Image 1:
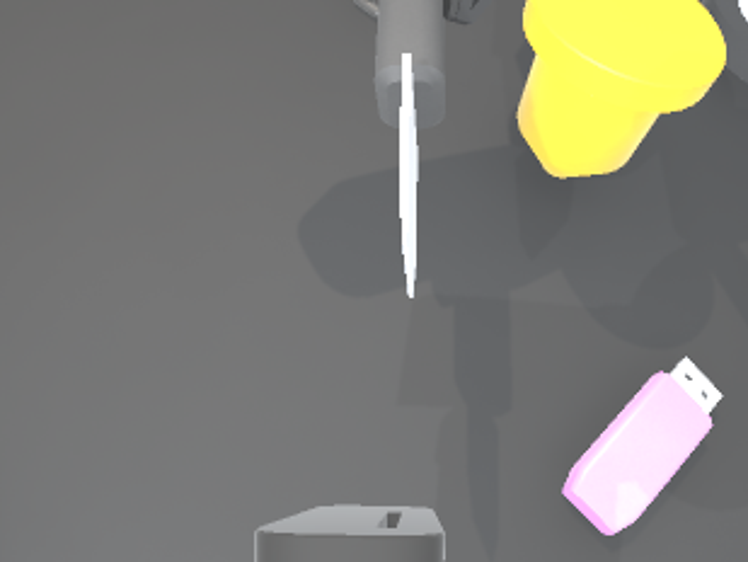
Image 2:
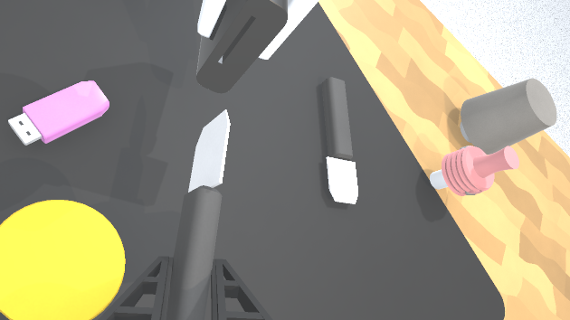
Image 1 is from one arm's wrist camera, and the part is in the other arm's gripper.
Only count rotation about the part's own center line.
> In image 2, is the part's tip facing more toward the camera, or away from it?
Away

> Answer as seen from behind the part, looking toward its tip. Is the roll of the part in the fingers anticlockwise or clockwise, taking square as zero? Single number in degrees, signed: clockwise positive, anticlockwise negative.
27
